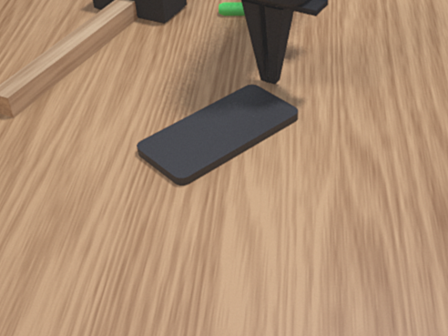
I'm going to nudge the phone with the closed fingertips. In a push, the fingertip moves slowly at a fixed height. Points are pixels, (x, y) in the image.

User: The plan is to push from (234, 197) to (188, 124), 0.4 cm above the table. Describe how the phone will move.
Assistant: It slides, and turns clockwise by about 45° (seen from above).
